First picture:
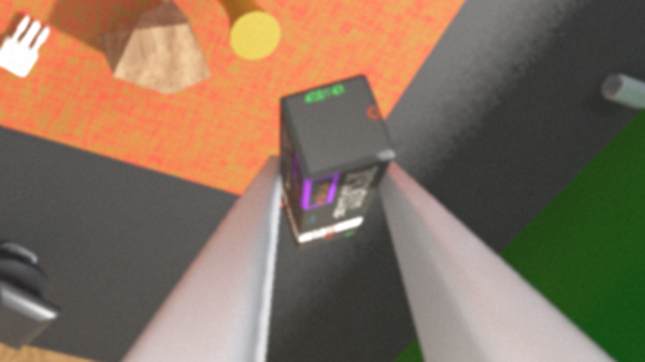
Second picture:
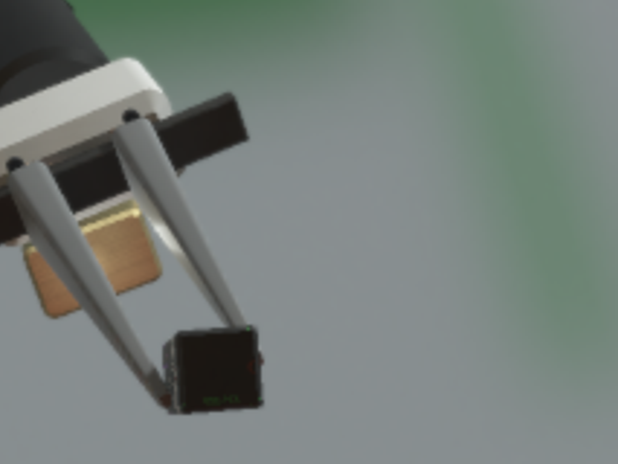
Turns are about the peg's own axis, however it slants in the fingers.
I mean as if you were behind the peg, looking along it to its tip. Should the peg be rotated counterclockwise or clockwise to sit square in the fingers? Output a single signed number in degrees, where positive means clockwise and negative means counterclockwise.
19

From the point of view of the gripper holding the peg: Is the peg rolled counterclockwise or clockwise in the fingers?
Counterclockwise

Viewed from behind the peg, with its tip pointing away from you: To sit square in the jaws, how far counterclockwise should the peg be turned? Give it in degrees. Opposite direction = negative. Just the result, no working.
-19

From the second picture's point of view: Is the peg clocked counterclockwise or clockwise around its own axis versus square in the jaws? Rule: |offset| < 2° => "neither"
Clockwise

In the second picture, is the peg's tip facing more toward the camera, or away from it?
Toward
